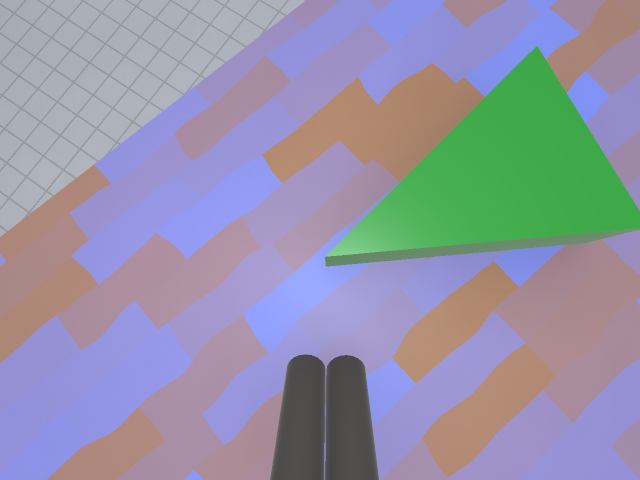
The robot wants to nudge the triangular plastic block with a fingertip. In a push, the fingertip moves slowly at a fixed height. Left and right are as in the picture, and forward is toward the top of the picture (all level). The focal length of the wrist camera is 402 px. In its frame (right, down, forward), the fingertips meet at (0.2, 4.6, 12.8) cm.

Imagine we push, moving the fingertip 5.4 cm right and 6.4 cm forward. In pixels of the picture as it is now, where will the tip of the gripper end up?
(482, 188)

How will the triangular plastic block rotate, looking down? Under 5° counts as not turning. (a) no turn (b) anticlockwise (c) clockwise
c

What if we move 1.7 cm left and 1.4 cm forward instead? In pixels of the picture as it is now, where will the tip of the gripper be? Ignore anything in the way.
(272, 341)

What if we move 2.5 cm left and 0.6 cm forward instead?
(247, 363)

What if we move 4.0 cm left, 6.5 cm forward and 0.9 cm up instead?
(202, 179)

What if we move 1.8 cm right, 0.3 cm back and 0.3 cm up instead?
(384, 398)

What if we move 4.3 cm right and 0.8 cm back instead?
(463, 413)
